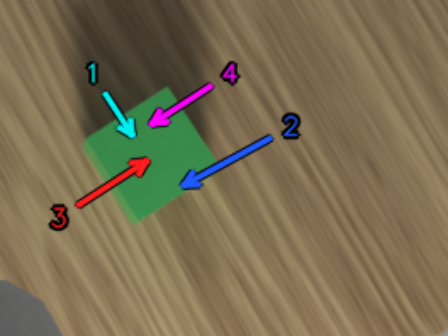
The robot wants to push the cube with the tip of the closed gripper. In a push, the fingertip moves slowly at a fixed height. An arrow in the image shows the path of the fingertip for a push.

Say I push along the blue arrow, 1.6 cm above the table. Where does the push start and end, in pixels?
From (269, 138) to (183, 185)

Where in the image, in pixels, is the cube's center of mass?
(149, 157)

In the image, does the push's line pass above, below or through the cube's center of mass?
Below it

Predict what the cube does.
It slides, and turns clockwise by about 30° (seen from above).
